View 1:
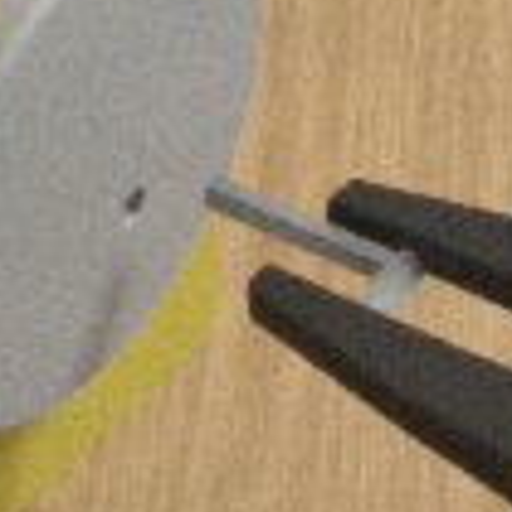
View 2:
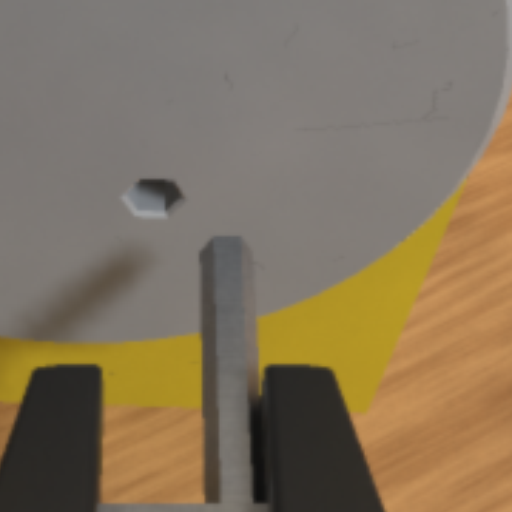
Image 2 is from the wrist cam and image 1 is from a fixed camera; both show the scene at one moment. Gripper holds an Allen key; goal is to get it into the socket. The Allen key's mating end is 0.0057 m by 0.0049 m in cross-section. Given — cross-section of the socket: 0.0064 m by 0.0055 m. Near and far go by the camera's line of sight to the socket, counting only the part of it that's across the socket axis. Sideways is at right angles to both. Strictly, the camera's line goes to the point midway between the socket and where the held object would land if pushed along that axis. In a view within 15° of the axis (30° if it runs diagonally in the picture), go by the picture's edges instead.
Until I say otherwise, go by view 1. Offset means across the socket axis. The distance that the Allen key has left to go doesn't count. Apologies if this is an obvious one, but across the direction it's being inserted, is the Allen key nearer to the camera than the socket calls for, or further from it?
further
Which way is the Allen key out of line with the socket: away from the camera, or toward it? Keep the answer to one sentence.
It is out of line away from the camera.
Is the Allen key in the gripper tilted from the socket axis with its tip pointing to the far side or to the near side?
Far side
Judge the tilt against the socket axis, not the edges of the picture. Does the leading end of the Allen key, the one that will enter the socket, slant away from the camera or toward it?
away
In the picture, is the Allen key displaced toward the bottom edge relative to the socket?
No
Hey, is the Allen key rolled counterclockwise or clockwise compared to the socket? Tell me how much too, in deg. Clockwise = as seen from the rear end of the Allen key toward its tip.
Counterclockwise, 5.7 degrees
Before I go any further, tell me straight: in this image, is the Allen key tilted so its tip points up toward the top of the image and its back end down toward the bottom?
No
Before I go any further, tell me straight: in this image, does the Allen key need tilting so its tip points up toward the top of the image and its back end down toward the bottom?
Yes
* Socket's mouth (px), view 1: (132, 207)
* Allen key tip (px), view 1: (212, 191)
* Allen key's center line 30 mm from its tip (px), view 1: (372, 261)
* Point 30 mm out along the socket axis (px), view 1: (293, 290)
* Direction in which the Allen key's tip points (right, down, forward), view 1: [-0.75, -0.24, 0.62]
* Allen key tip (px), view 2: (226, 250)
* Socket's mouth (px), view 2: (153, 198)
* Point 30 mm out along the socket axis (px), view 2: (159, 429)
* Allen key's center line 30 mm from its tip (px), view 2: (234, 483)
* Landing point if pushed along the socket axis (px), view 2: (222, 177)
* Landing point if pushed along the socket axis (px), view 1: (160, 164)
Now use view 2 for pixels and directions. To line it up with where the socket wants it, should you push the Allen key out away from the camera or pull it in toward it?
Push out
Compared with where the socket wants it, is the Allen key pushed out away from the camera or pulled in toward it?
Pulled in
